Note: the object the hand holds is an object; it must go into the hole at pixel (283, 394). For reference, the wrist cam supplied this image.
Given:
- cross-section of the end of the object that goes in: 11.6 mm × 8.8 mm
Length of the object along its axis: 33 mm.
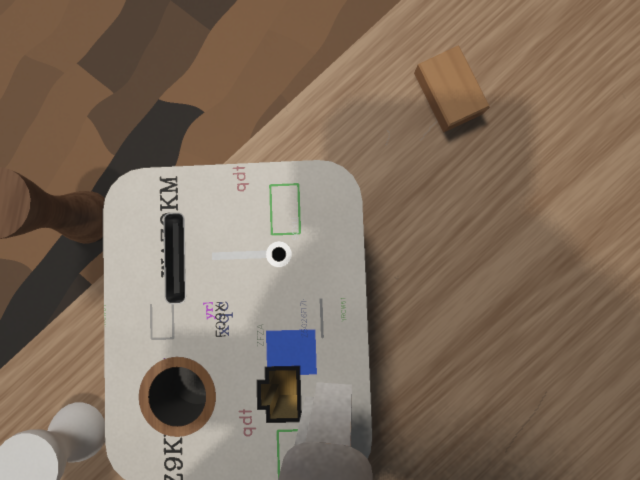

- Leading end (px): [334, 409]
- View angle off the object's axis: 39.3 deg
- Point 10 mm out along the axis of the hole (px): [276, 411]
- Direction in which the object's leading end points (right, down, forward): [0.11, -0.24, 0.97]
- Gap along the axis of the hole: 22.6 mm
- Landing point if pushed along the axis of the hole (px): [334, 370]
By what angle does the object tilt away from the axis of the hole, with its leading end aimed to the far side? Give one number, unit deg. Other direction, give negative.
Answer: -16.7
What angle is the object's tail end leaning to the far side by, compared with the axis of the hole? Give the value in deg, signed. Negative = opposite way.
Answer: 16.7
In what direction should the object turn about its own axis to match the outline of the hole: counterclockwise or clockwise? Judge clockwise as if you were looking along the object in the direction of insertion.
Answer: Counterclockwise
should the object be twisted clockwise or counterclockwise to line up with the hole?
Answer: counterclockwise
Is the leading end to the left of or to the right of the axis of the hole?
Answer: Right
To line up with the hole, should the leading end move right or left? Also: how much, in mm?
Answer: Left, 11.6 mm
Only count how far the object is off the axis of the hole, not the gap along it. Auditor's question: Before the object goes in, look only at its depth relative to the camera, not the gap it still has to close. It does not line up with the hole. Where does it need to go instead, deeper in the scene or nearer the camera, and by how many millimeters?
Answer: Deeper in the scene, 8.5 mm
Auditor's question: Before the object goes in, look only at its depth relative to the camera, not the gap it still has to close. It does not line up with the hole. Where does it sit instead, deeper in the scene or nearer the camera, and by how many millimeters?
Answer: Nearer the camera, 8.5 mm
